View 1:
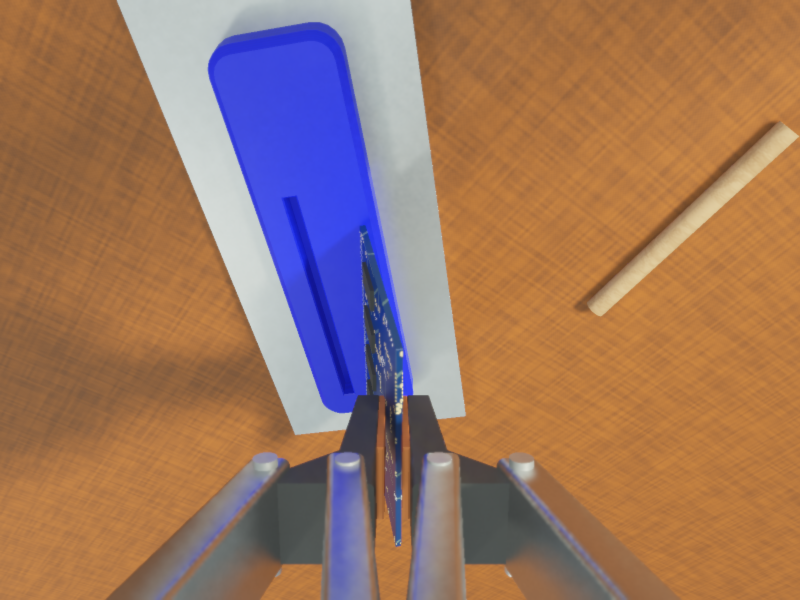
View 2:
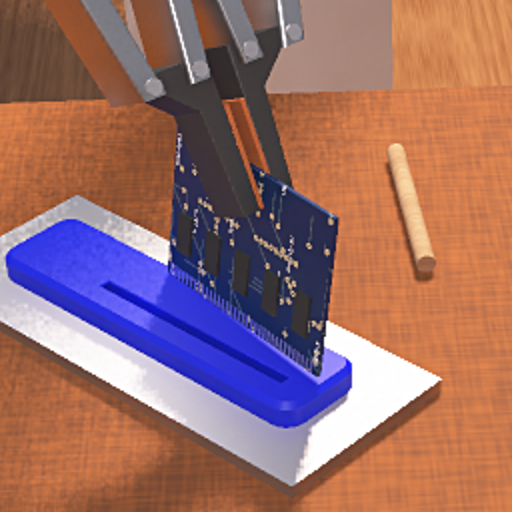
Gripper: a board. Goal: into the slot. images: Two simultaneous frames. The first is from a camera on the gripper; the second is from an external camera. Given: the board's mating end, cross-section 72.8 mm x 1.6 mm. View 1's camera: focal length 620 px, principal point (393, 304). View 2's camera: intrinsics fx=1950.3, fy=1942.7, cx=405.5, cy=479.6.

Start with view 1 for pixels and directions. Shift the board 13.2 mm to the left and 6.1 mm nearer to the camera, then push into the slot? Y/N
No. Tilt the board's tail end 10° to the left and 2° further from the camera, pivoting on its leading end. Twist it 9° anticlockwise, as seen from its tail end. Then make that move, and slide it straight in.
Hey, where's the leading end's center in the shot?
(366, 330)
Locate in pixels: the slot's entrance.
(323, 308)
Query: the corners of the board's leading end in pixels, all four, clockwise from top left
(359, 230), (365, 229), (371, 409), (366, 410)
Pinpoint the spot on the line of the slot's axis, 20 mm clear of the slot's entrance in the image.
(317, 356)
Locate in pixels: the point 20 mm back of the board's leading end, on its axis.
(377, 376)
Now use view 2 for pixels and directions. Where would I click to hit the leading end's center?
(241, 322)
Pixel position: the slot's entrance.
(192, 329)
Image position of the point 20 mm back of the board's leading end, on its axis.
(246, 261)
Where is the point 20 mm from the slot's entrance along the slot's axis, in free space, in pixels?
(186, 273)
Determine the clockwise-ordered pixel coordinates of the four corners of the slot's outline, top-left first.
(100, 285), (108, 281), (289, 376), (281, 382)
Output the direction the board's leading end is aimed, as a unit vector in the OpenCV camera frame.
[-0.12, 0.84, 0.53]
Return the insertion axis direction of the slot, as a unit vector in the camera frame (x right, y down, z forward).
[0.00, 0.76, 0.64]
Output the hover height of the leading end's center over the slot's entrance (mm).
1.0 mm
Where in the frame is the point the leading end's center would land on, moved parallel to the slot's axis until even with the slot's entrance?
(241, 325)
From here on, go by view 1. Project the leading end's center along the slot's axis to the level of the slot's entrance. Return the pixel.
(366, 328)
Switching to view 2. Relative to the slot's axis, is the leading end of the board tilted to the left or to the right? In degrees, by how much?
left, 8°
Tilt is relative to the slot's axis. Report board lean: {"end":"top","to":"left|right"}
{"end":"top","to":"right"}
